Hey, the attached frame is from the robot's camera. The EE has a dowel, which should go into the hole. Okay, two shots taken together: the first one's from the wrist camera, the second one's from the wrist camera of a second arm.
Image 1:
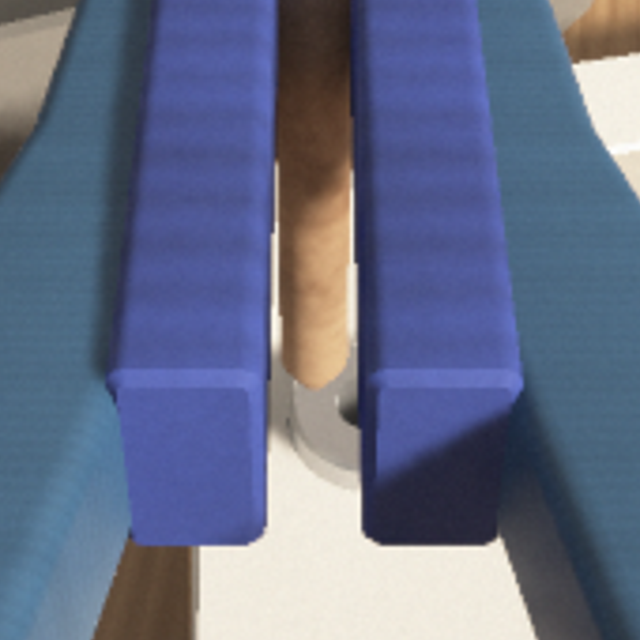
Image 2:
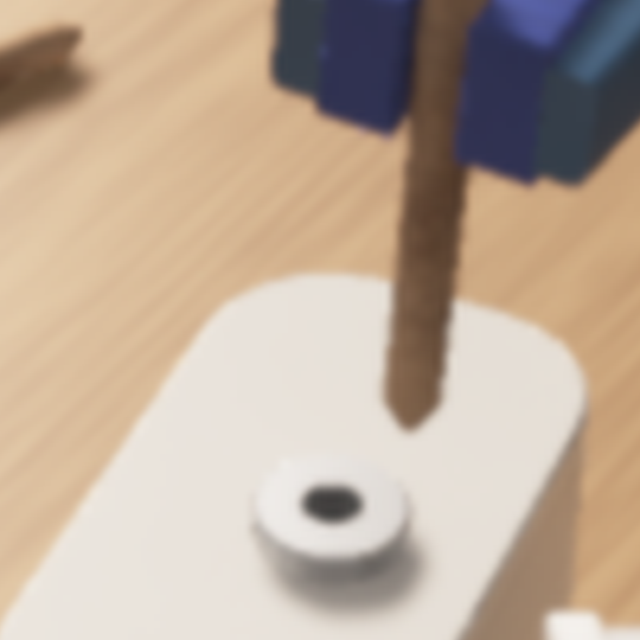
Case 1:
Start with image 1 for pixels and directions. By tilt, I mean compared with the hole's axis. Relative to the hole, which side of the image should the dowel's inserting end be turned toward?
Left
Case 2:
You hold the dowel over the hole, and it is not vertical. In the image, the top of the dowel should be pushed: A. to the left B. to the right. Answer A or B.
B
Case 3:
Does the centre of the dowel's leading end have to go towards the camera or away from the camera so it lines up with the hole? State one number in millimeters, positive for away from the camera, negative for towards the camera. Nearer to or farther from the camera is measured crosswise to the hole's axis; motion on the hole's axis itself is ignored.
3.9
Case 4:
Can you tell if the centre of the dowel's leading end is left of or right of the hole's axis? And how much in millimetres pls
4.2 mm left
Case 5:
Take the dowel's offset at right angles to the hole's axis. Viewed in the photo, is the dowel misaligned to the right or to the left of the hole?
Left
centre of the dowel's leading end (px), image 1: (313, 381)
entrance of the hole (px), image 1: (368, 402)
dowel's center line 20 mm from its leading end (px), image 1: (313, 181)
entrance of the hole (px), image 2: (331, 504)
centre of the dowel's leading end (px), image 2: (408, 426)
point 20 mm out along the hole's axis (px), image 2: (337, 297)
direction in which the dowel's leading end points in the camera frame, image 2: [-0.02, 0.78, 0.63]
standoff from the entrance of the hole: 6.8 mm
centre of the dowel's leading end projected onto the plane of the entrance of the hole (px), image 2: (406, 494)
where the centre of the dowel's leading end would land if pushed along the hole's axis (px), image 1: (308, 439)
